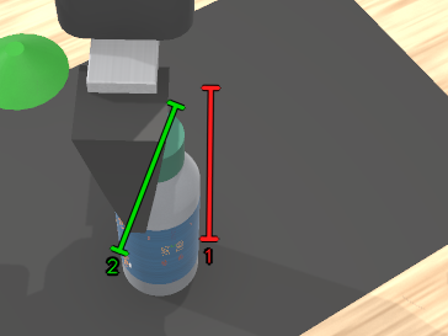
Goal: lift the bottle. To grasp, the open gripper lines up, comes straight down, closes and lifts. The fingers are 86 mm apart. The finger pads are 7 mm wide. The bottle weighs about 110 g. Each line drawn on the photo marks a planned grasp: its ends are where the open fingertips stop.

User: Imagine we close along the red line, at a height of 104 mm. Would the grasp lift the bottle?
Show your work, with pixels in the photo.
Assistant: Open fingertips: [209, 238] and [210, 87]
Way in: clear.
Between the pads: nothing. They close 8 mm to the side of it.
Answer: No
